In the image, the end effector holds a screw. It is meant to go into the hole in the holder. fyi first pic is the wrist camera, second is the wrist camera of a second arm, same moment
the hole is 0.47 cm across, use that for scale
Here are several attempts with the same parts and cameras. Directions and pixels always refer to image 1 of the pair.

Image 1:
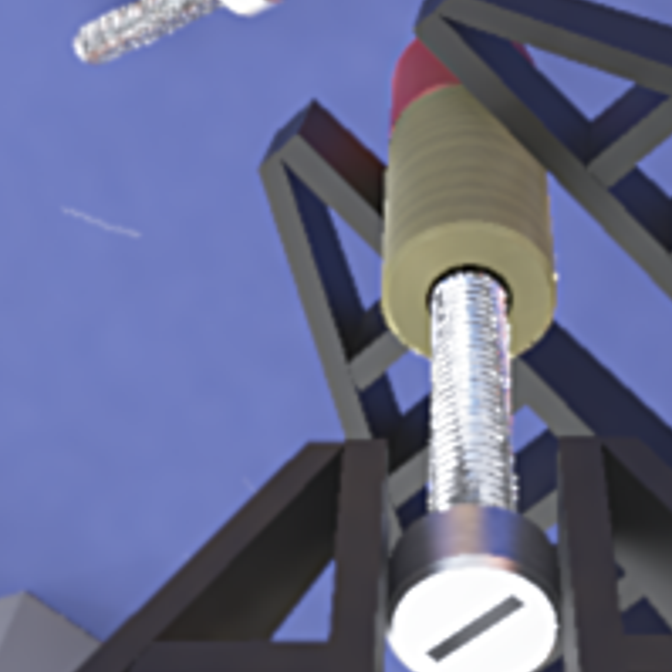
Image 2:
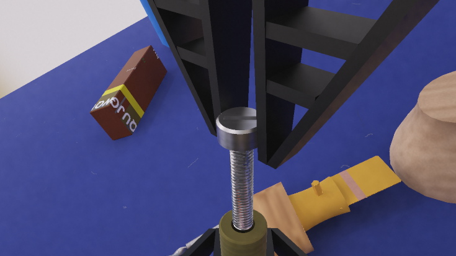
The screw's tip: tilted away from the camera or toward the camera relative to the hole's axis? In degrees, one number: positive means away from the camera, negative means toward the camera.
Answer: 0
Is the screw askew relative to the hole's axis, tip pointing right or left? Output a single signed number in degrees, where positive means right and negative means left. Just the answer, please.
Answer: 0
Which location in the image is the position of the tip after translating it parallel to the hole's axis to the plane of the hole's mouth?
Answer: (469, 299)

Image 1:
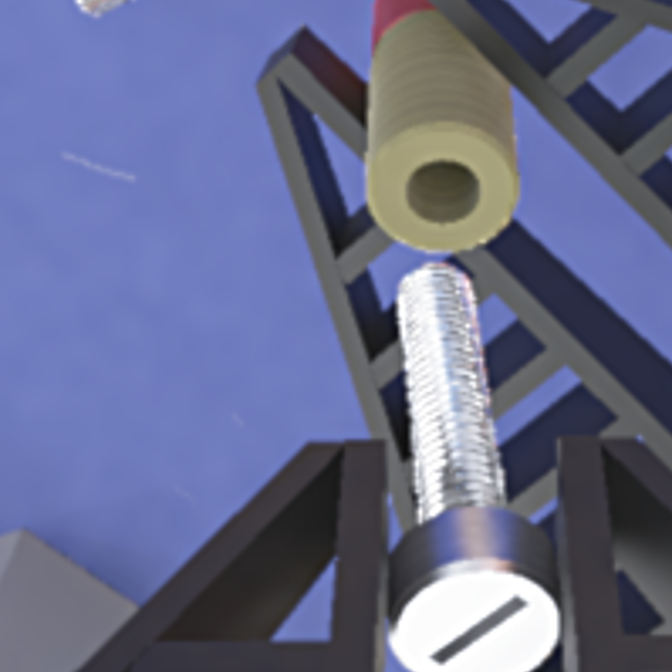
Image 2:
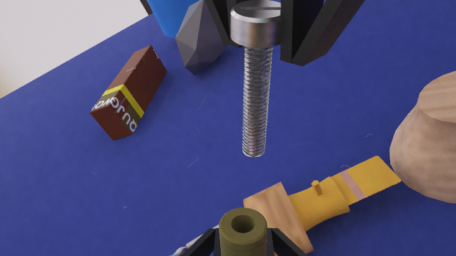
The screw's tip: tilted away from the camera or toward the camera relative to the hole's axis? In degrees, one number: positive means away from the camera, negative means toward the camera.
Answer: -2
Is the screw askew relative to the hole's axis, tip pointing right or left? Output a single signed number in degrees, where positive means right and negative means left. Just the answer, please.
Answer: -4
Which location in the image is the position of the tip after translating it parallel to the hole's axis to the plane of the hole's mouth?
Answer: (432, 141)

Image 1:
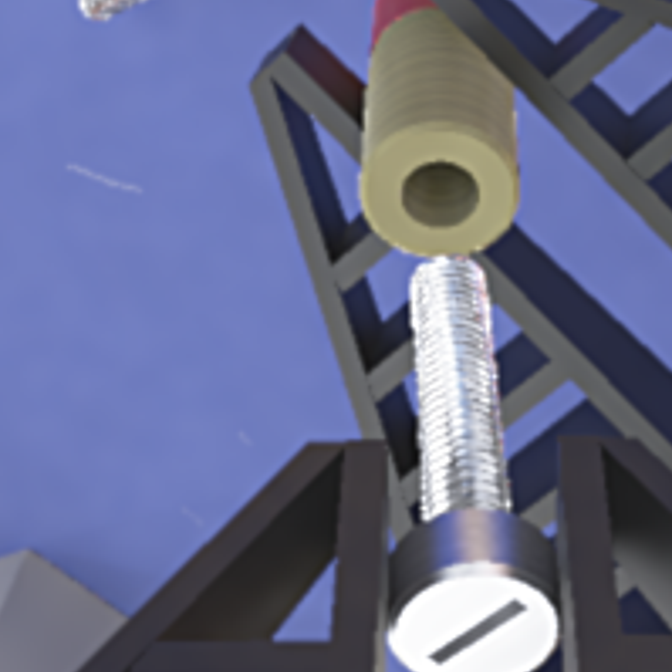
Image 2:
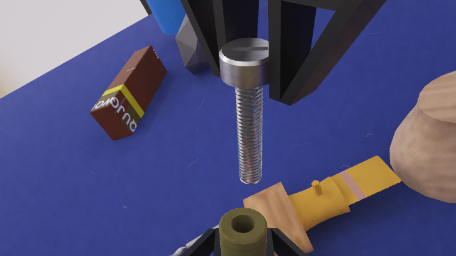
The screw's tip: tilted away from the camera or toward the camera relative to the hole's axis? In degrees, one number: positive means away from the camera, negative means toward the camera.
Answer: -4
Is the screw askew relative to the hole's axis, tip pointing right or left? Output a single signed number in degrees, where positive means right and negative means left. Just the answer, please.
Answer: -3
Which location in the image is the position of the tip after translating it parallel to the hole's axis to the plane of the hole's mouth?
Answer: (448, 171)

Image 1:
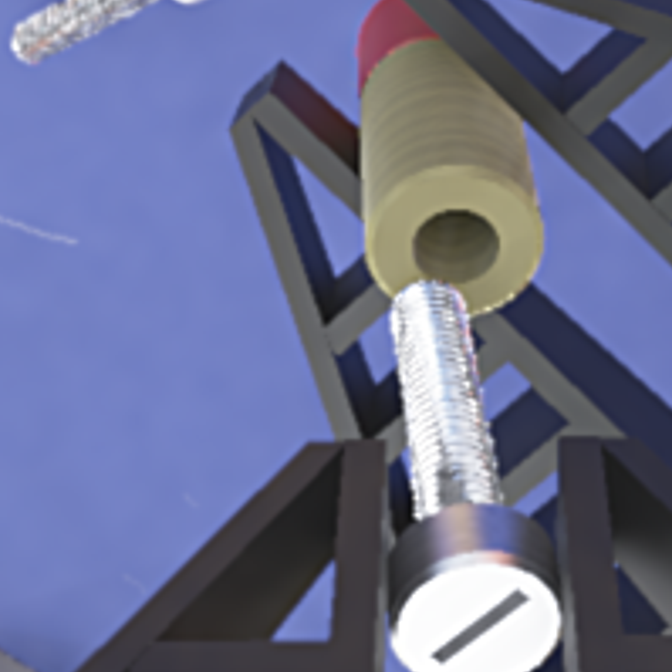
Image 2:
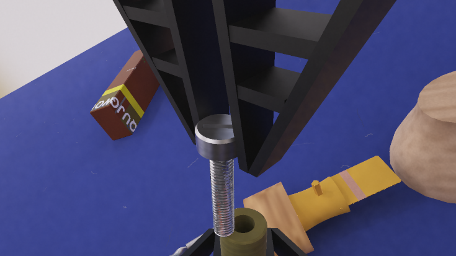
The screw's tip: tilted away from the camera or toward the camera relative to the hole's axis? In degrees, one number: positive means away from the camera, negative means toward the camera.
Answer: 0
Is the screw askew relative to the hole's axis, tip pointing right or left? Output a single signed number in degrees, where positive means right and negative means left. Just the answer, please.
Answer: -2
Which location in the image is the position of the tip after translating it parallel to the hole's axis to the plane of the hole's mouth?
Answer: (428, 306)

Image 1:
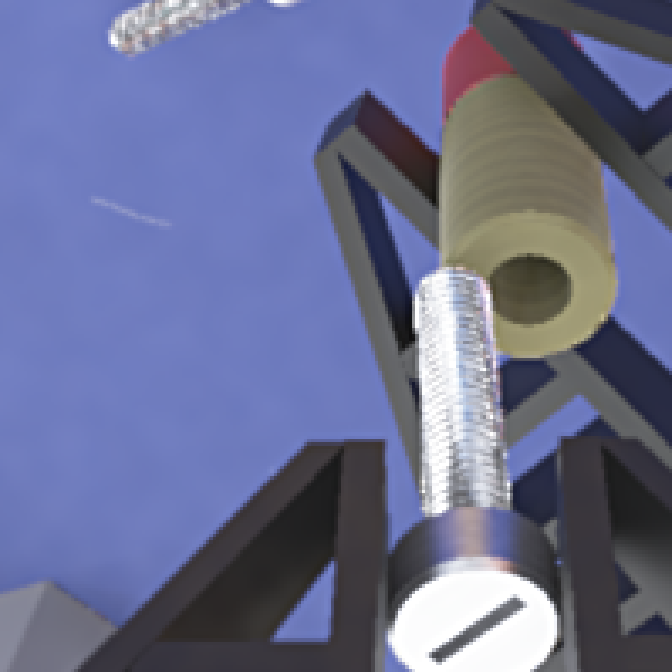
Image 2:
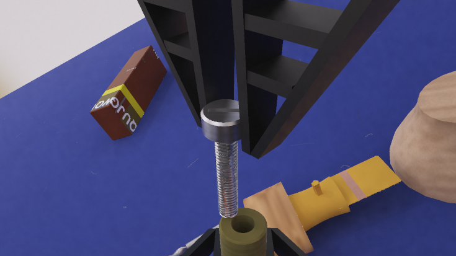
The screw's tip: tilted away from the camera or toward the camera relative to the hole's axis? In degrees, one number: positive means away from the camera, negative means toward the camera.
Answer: -1
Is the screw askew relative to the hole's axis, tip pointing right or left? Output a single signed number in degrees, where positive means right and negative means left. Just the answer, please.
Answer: -2
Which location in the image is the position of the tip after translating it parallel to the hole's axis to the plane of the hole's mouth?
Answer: (453, 289)
